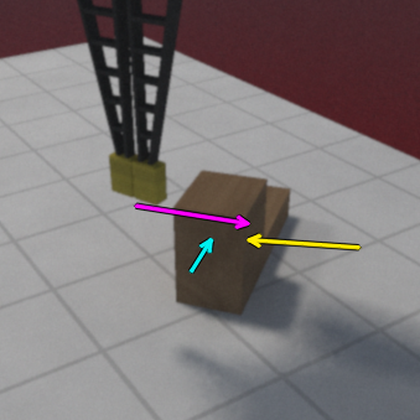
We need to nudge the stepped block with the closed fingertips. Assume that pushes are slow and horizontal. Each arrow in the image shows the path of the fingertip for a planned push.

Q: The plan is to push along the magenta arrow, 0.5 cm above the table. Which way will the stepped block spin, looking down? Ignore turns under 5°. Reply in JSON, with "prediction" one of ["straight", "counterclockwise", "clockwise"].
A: {"prediction": "clockwise"}
